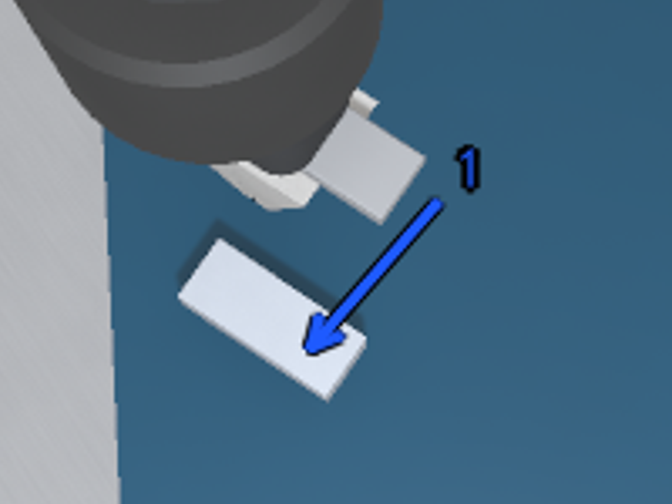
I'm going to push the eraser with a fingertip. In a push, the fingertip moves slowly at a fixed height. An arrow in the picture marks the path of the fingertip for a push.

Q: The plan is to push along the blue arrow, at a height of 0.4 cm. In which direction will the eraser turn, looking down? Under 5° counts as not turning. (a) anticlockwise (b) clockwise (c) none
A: b
